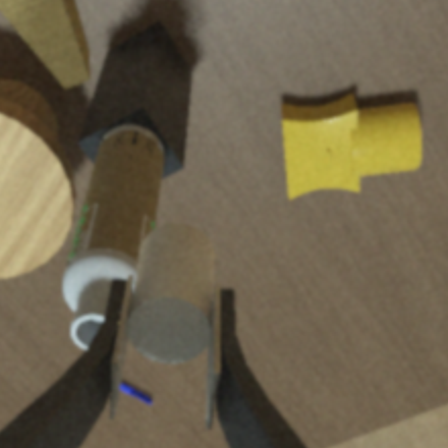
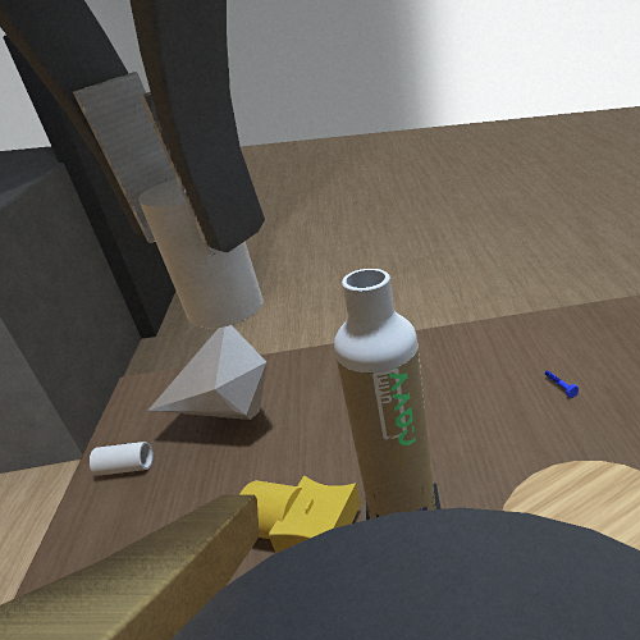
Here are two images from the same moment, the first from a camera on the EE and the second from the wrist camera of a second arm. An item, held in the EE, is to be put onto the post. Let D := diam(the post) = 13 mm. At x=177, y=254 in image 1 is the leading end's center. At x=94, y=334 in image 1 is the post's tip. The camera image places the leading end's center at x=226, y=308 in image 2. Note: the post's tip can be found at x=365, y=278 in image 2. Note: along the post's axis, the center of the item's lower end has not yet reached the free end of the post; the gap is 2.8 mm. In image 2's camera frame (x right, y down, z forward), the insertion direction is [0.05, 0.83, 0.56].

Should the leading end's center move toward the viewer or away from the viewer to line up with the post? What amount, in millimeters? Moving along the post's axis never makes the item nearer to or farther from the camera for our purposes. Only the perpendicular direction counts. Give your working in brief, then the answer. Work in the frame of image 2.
Image 2: leading end at x=226, y=308, post at x=365, y=278
Image 1: leading end at x=177, y=254, post at x=94, y=334
Let g be the gap along the axis, d the offset away from image 2's camera, and s the offset to the right in image 2
s ≈ -35.4 mm
In image 2 it looks -2.5 mm out along the axis: 0.9 g + 0.44 d + 0.06 s = -2.5
In image 1 it looks 15.4 mm across the axis (right is positive): 0.8 d - 0.6 s = 15.4
Solving: g = 3.2 mm, d = -7.3 mm
=> 7.3 mm away
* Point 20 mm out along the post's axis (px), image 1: x=84, y=387
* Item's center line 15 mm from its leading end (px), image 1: x=173, y=291
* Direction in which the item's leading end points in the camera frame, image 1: [0.11, -0.59, 0.80]
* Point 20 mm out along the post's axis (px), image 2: x=354, y=207
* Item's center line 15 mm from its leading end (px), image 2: x=206, y=252
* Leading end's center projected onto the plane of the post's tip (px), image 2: x=229, y=318
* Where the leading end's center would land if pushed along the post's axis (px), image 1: x=177, y=247
